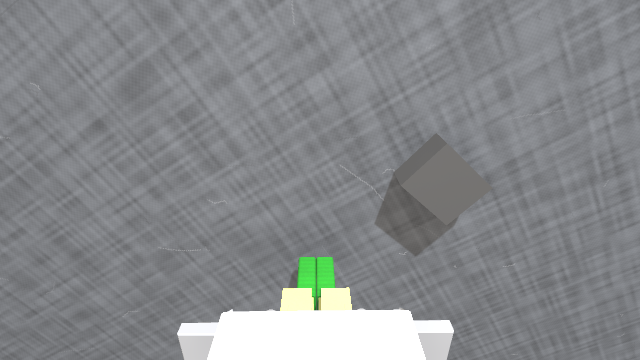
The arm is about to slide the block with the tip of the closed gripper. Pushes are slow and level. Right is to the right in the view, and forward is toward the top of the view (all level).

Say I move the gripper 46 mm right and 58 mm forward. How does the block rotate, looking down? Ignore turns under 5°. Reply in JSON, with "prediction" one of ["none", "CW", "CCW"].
{"prediction": "CW"}

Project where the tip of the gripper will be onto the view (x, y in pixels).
(415, 167)
